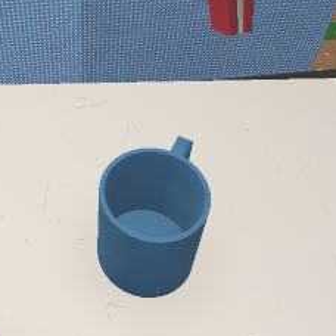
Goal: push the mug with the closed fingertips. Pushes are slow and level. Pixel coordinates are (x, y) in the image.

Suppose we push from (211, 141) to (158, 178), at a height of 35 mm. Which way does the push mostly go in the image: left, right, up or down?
left

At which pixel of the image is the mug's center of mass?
(151, 220)

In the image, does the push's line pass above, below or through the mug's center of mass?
Above it

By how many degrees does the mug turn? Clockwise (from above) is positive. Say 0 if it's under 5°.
-14
